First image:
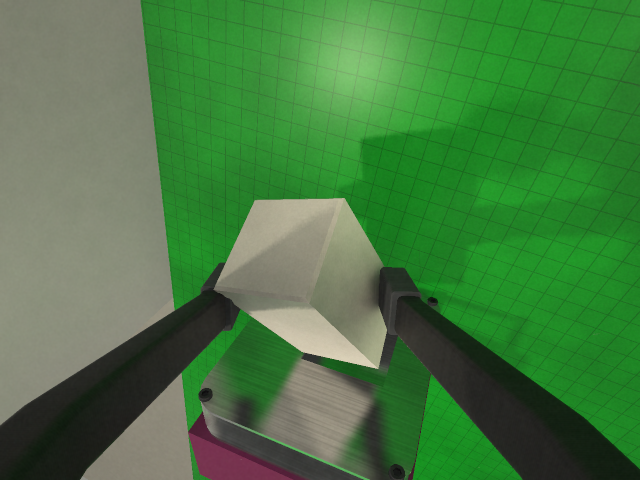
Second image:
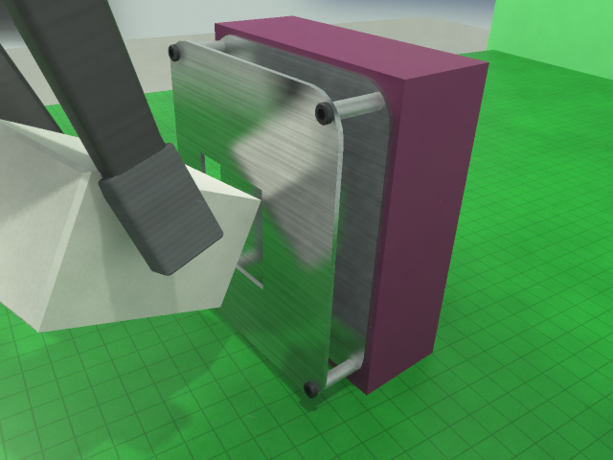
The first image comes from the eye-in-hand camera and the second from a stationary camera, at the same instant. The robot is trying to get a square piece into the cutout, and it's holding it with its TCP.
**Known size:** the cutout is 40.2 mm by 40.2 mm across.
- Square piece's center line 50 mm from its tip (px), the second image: [84, 224]
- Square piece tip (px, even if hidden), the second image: [200, 231]
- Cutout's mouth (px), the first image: [353, 341]
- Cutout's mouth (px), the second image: [231, 219]
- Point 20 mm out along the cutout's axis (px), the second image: [182, 235]
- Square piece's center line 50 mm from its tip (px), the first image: [304, 272]
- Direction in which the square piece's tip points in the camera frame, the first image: [0.41, 0.53, 0.74]
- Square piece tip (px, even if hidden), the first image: [350, 320]
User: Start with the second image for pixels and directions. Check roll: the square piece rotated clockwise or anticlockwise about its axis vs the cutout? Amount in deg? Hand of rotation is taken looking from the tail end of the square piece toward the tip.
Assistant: Clockwise, 2 deg
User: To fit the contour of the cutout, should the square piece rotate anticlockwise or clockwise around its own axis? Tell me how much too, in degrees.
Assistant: Anticlockwise, 2 deg
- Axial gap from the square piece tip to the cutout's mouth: 14 mm
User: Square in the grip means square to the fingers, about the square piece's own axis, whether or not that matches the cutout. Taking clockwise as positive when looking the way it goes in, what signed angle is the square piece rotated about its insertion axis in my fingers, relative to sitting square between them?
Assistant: 18°
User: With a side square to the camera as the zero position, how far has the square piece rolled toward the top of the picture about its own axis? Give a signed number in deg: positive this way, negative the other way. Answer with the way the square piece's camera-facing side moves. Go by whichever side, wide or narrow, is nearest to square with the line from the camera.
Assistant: -20
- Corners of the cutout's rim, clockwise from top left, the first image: [329, 305], [400, 326], [383, 387], [300, 358]
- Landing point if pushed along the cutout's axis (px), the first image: [347, 341]
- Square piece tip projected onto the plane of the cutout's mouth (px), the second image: [234, 220]
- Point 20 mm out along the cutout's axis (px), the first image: [357, 312]
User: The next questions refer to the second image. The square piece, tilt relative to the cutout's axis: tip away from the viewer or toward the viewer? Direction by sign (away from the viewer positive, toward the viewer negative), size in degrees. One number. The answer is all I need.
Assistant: 30
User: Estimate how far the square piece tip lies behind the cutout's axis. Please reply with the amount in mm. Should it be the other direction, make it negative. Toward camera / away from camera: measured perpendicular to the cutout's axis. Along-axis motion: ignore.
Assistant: -3
